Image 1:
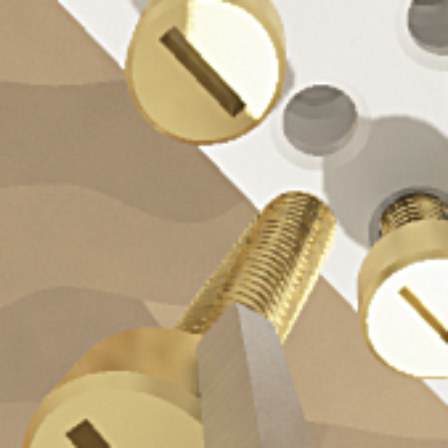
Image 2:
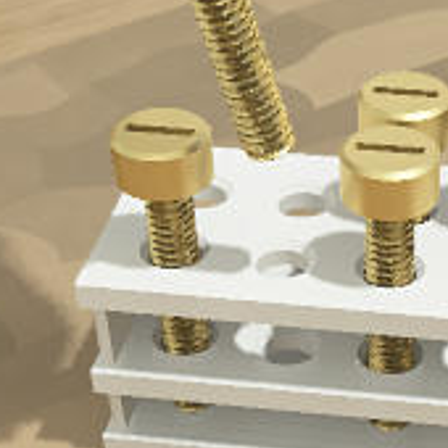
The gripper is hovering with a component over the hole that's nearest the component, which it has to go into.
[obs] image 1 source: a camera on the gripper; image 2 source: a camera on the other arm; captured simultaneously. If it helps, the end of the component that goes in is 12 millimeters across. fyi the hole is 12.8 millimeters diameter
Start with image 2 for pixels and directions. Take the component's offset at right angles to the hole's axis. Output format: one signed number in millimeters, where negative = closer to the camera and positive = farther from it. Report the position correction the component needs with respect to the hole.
5
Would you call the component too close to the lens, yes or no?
Yes
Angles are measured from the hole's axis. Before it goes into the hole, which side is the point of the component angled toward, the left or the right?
It's angled toward the right.
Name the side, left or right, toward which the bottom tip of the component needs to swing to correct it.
left
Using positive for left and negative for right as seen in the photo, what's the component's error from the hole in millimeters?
+1 mm
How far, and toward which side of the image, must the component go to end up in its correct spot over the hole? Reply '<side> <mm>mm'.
right 1mm
